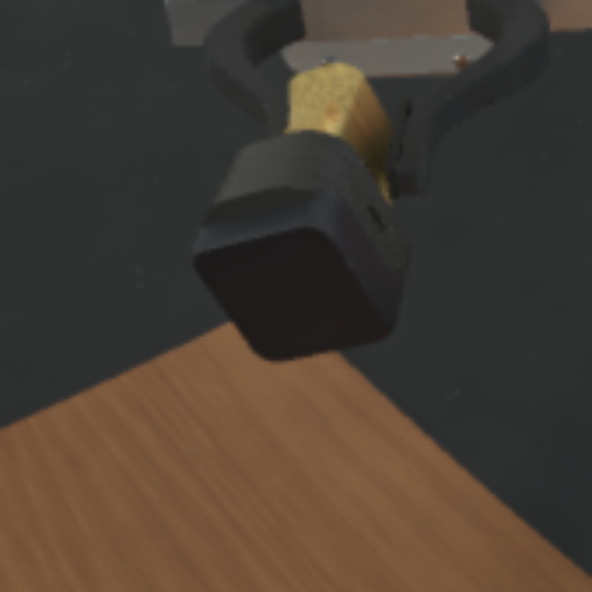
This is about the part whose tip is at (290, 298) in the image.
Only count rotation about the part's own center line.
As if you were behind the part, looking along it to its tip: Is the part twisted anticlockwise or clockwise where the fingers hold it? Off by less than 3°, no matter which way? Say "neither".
Clockwise
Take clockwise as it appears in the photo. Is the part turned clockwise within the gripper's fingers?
No
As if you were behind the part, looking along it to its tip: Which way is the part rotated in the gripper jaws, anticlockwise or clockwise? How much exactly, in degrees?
Clockwise, 19°
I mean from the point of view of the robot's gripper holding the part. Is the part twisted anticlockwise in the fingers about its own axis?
No
